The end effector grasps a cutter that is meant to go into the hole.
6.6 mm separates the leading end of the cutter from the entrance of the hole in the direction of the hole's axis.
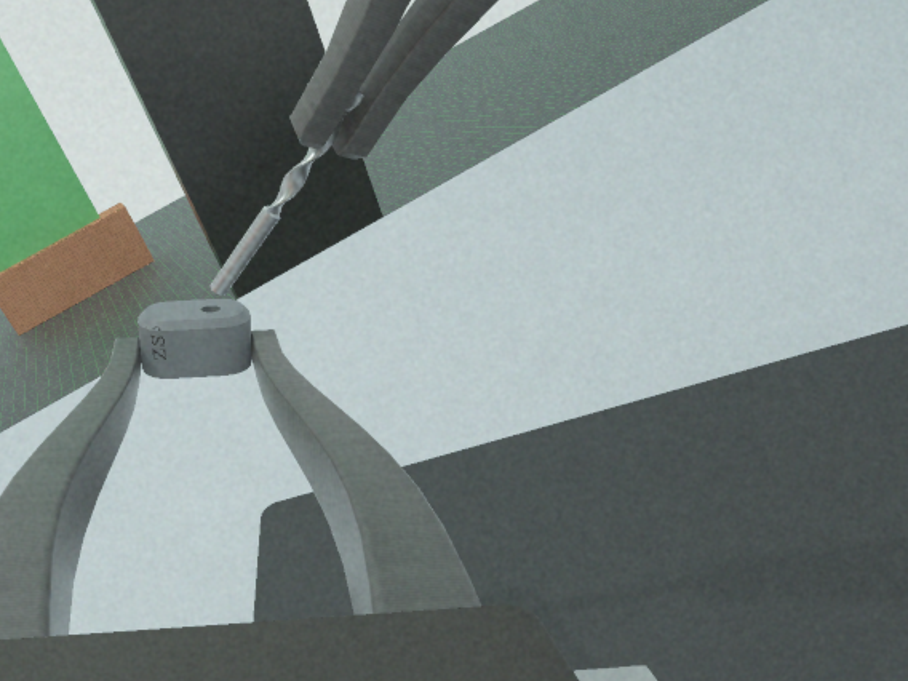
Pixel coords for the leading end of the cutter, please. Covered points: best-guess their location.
[217, 291]
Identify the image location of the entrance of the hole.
[210, 309]
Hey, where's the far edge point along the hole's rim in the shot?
[210, 305]
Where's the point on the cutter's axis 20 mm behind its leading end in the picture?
[256, 235]
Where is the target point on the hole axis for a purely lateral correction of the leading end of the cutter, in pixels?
[209, 287]
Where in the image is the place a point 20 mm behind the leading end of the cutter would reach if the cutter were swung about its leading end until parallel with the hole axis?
[214, 218]
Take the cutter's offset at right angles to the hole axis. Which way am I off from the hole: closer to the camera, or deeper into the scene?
Closer to the camera.
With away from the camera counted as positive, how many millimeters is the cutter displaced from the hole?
-4 mm
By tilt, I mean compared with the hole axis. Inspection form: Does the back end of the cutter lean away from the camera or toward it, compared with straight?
The back end leans 16° toward the camera.
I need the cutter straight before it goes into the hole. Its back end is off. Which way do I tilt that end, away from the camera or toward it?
Away from the camera.
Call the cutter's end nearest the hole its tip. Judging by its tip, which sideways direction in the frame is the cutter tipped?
Left
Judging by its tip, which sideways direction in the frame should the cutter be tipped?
Right
